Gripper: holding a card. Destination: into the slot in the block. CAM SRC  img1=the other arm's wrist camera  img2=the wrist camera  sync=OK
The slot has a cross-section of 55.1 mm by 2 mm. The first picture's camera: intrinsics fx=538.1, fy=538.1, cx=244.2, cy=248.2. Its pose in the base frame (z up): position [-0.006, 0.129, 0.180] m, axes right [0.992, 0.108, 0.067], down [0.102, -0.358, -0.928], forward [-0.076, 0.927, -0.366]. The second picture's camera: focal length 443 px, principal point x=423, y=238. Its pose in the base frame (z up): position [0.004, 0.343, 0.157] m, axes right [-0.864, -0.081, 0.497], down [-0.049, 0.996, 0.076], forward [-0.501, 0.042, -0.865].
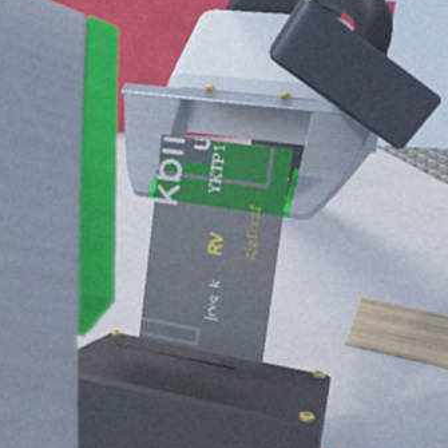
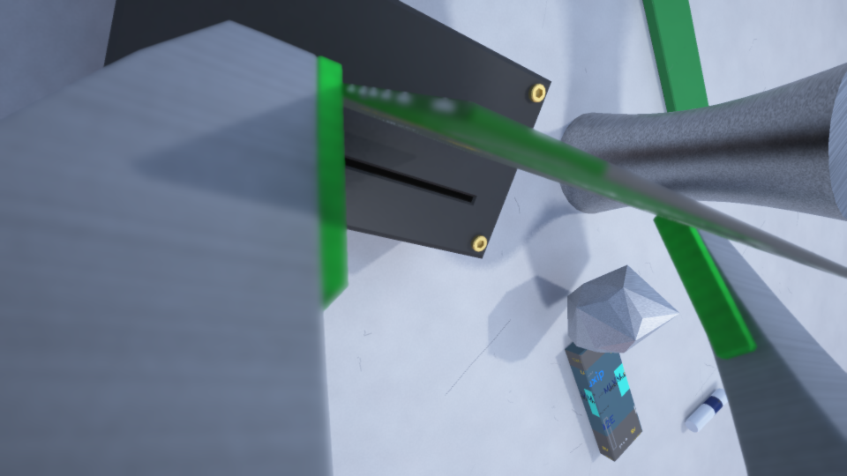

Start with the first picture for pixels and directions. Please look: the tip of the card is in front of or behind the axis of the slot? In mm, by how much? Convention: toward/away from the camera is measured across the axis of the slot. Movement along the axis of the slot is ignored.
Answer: 17.1 mm in front
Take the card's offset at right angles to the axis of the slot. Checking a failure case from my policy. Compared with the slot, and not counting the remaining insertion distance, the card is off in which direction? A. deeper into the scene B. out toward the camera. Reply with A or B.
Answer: B
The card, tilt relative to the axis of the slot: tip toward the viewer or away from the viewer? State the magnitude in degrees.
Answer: 0°
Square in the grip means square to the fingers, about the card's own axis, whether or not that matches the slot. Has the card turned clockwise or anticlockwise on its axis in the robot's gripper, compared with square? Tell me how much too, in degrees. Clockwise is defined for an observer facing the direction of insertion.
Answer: 0°
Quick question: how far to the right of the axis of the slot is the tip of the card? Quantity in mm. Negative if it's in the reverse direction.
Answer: 9.9
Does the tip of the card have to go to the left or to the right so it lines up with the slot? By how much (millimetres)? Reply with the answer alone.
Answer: 9.9 mm left
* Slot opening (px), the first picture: x=175, y=355
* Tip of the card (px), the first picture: x=199, y=350
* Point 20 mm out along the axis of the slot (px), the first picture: x=180, y=312
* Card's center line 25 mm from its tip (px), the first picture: x=206, y=291
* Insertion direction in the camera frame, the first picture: [-0.13, 0.98, 0.11]
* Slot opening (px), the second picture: x=395, y=177
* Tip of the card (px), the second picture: x=375, y=116
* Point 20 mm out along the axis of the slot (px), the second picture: x=426, y=195
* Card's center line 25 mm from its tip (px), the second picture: x=418, y=129
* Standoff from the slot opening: 9.0 mm
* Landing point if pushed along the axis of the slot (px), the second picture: x=363, y=112
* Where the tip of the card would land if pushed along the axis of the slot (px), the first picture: x=196, y=371
